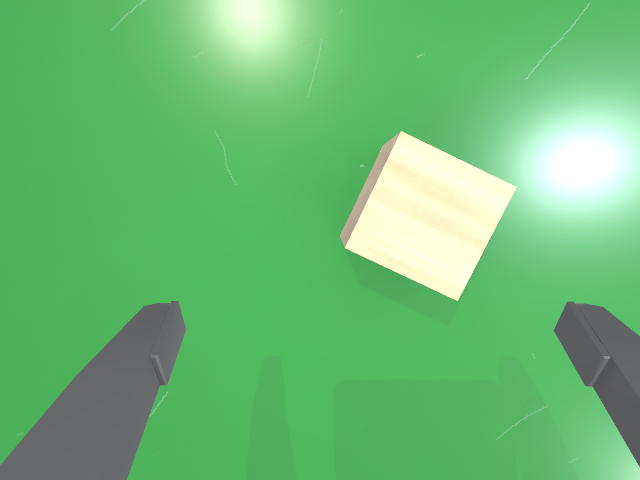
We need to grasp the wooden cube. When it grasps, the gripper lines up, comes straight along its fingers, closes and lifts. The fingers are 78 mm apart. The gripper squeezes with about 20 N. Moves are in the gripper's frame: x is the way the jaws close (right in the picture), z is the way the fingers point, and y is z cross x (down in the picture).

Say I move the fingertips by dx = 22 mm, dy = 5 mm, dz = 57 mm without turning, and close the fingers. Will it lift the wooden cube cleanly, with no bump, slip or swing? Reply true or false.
true

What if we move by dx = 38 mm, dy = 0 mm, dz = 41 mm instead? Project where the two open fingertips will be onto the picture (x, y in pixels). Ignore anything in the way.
[352, 209] and [627, 209]

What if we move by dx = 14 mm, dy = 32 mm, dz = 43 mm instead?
[276, 289] and [511, 289]

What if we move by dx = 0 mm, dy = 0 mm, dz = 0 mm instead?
[183, 315] and [559, 316]
